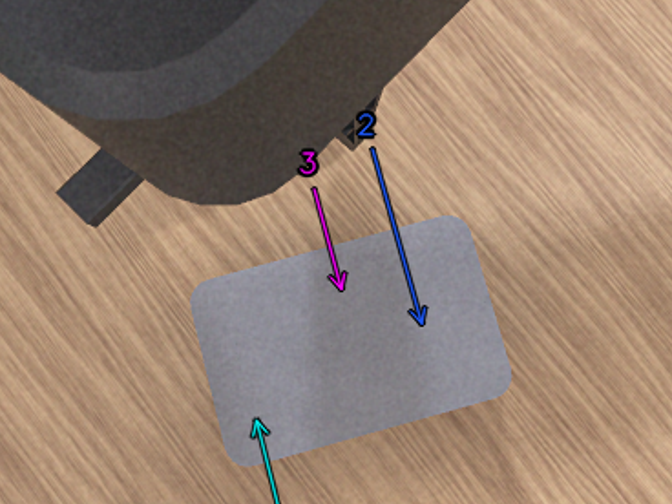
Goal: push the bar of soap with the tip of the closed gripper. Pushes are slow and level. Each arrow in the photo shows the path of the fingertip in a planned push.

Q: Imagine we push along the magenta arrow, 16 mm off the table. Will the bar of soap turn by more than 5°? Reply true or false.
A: false
